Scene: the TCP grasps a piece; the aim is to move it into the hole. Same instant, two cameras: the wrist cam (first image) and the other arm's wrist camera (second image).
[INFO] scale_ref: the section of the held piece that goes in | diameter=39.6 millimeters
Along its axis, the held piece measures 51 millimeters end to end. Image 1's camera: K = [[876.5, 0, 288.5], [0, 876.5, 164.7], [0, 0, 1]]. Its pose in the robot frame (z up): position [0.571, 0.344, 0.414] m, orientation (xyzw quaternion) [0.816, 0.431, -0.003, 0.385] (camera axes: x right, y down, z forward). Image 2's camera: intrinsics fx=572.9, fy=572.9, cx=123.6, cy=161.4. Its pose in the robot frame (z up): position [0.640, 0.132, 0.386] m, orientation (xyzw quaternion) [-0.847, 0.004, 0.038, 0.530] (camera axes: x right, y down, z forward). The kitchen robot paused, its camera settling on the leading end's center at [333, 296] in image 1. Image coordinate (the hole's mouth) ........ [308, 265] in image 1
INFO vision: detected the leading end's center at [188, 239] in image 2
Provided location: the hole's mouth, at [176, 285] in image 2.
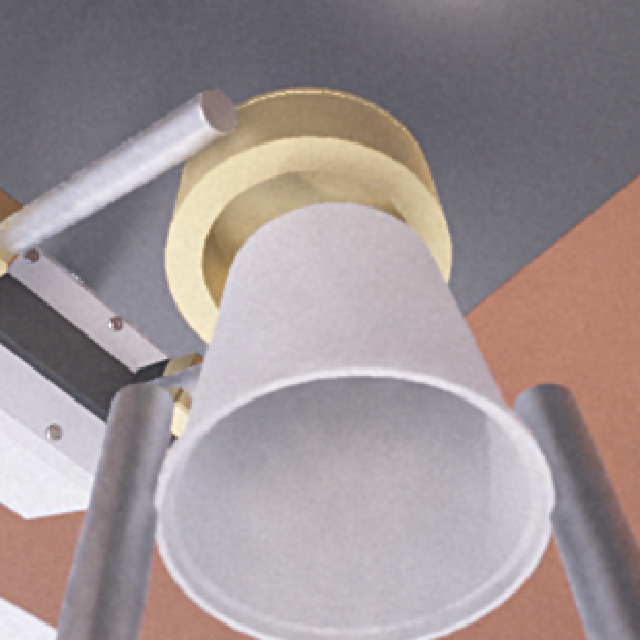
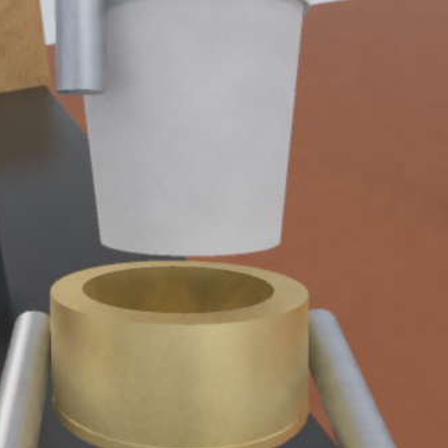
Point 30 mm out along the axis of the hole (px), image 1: [313, 368]
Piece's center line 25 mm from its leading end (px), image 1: [341, 389]
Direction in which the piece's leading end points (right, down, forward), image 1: [-0.01, -0.45, 0.89]
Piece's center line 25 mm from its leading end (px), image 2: [187, 127]
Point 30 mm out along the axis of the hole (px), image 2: [175, 149]
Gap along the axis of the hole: 10 mm
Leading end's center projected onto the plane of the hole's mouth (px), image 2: [189, 282]
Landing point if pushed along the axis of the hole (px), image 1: [330, 266]
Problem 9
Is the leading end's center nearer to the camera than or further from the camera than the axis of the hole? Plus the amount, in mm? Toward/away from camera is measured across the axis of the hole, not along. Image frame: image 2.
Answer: 3 mm further
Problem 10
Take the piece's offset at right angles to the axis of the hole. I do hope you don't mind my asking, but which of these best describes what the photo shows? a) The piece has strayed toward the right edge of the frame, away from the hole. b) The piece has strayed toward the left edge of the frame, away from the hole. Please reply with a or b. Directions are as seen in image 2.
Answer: a
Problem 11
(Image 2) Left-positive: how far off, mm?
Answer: -3 mm
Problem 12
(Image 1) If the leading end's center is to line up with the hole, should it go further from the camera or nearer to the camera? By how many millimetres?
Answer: 1 mm nearer
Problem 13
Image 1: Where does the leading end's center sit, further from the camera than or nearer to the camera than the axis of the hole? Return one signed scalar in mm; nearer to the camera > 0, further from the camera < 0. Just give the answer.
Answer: -1
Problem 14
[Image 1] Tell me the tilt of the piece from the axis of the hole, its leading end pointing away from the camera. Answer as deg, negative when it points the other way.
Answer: 0
